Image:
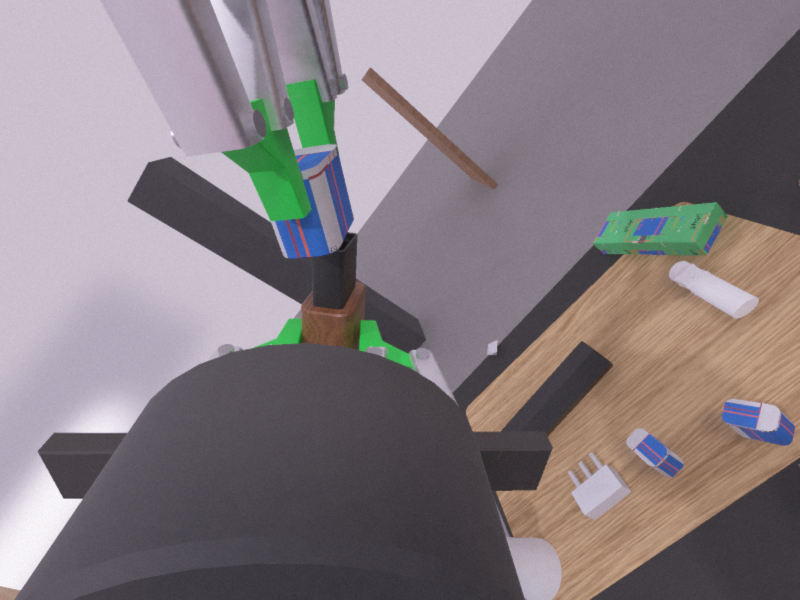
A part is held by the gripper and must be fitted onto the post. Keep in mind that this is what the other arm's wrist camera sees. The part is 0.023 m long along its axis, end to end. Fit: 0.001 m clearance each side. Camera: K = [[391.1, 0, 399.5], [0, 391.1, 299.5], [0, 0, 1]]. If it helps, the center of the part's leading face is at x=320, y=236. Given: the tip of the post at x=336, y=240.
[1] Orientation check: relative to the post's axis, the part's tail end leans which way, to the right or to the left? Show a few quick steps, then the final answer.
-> Leading end at x=320, y=236
20 mm back along its center line: x=301, y=170
If it were straight, that would be at x=320, y=167
The difference has a component of 18.8 px to the left
At about 3.68 px/mm, that's 18.8 / 3.68 = 5.1 mm
Its tail end leans asin(5.1 / 20) = 15° that way, so its leading end points to the right
Final answer: left

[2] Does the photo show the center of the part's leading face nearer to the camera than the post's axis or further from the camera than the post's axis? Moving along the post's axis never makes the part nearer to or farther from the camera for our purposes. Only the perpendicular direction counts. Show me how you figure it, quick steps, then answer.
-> Leading end at x=320, y=236, post at x=336, y=240
Gap along the axis ≈ 4.5 mm
Pushed straight on, it lands at x=321, y=250
Its miss has a component of 10.3 px nearer to the camera
Scale that way ≈ 1.02 px/mm
Offset = 10.3 / 1.02 = 10.1 mm
Final answer: nearer

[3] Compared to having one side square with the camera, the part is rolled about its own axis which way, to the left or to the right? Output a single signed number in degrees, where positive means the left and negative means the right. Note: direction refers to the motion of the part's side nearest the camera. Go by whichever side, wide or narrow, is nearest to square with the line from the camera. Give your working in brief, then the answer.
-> Across its leading end, its midline runs from x=294, y=238 to x=347, y=233
Square to the camera, that would run from x=293, y=243 to x=347, y=229
So it's rolled about 23° to the left
Final answer: 23

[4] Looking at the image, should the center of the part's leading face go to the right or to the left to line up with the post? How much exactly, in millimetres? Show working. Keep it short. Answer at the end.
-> Leading end at x=320, y=236, post at x=336, y=240
Gap along the axis ≈ 4.5 mm
Pushed straight on, it lands at x=321, y=250
Its miss has a component of 15.1 px to the left
Scale that way ≈ 3.16 px/mm
Offset = 15.1 / 3.16 = 4.8 mm
Final answer: right, 4.8 mm

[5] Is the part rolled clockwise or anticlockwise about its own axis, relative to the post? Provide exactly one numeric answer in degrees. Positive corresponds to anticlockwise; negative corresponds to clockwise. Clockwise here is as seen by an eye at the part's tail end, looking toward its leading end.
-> 0

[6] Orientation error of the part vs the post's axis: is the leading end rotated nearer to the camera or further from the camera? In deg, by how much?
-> further, 5°
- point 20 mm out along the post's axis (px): x=336, y=178
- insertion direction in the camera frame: [-0.08, 0.89, 0.44]
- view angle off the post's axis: 72°
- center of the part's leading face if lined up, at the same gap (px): x=336, y=227
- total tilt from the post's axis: 16°
